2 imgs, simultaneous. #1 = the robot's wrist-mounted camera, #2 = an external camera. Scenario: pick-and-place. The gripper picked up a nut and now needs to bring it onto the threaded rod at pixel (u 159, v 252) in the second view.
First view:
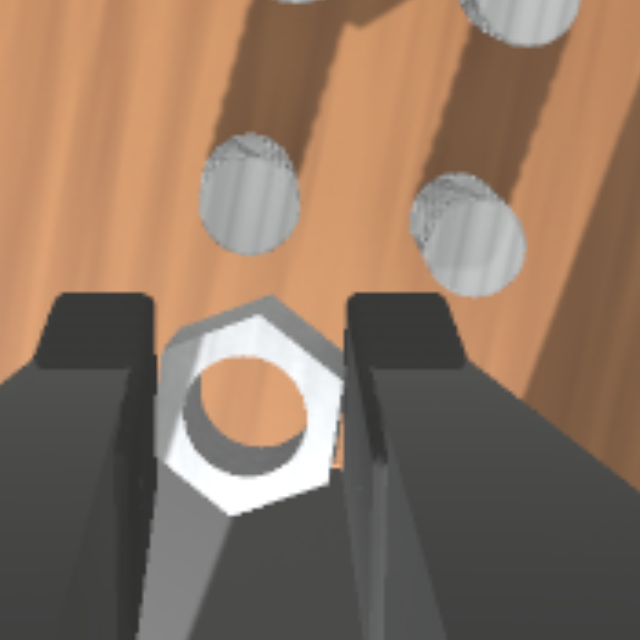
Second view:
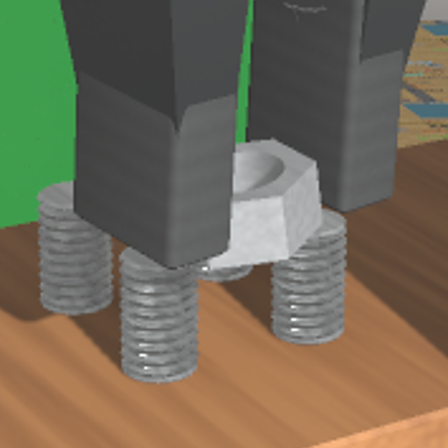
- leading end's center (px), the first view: (258, 389)
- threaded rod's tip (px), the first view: (249, 206)
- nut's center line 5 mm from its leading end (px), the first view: (248, 409)
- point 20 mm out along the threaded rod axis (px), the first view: (251, 261)
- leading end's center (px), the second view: (246, 235)
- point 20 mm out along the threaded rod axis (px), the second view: (157, 61)
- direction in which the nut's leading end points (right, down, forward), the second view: [0.07, 0.92, 0.39]
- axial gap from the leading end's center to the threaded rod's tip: 6 mm
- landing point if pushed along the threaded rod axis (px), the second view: (246, 289)
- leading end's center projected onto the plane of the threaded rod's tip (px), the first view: (257, 369)
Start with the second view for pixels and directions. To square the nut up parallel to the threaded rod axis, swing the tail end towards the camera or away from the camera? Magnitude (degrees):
away, 5°
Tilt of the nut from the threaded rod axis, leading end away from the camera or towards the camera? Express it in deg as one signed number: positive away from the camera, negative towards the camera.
5
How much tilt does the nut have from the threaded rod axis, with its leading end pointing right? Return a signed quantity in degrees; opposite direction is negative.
7
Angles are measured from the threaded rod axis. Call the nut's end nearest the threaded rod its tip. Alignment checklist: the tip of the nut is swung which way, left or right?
right
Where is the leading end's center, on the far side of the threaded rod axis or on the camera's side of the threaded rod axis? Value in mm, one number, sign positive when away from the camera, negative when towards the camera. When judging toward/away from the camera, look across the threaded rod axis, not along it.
-9
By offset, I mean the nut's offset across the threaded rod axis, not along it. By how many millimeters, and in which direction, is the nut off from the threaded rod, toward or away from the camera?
9 mm toward the camera
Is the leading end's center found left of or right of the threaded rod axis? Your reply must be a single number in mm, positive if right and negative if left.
9
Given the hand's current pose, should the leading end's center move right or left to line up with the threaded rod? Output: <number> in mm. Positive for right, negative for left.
-9
